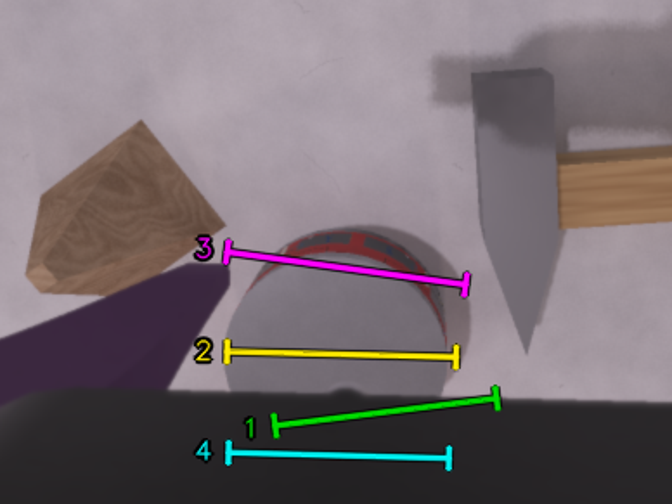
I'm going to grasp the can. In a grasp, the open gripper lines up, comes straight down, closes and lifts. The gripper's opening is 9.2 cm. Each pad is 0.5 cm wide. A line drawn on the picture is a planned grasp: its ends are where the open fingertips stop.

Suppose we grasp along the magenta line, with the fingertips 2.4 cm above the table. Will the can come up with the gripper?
No.
